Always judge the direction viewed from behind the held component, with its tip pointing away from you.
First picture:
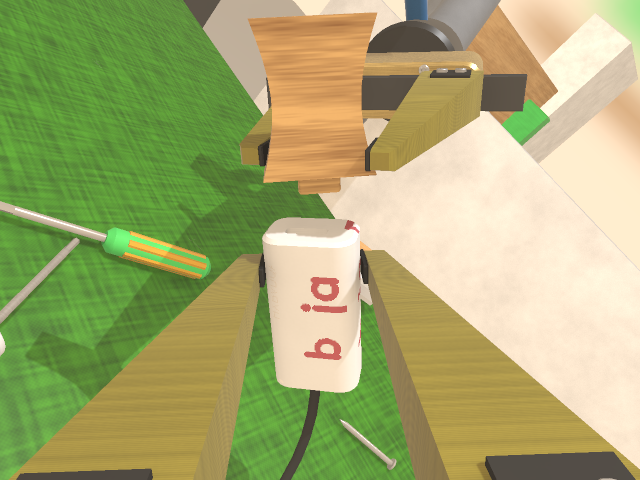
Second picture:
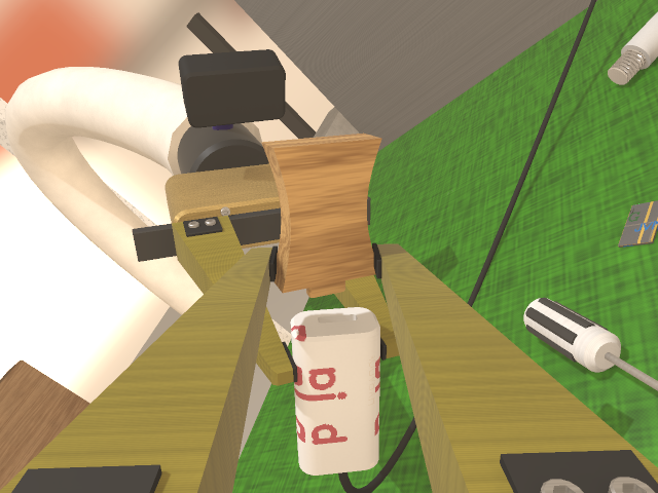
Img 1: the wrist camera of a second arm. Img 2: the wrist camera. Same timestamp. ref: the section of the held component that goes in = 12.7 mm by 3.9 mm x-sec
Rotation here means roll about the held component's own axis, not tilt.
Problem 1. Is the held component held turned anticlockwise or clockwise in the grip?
Anticlockwise

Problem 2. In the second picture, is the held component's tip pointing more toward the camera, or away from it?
Away

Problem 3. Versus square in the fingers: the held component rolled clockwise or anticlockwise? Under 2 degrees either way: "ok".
Anticlockwise
